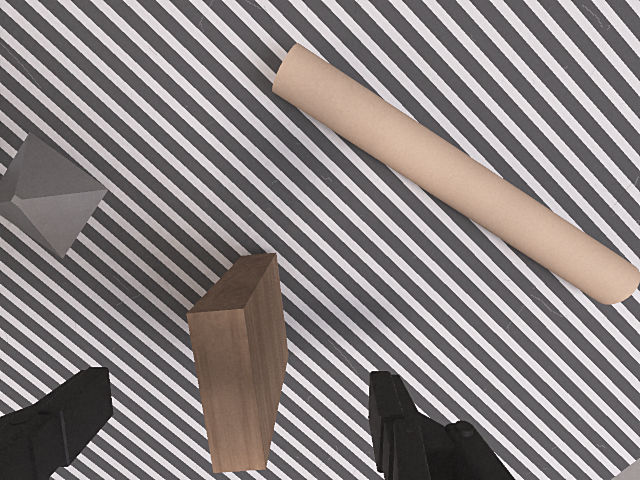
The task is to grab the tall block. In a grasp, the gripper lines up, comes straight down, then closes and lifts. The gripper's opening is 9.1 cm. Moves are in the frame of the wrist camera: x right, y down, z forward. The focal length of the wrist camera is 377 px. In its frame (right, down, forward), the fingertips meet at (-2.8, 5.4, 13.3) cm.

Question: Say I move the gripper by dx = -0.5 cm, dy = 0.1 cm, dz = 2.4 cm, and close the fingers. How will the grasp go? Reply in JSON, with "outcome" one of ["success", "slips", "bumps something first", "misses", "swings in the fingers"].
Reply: {"outcome": "success"}
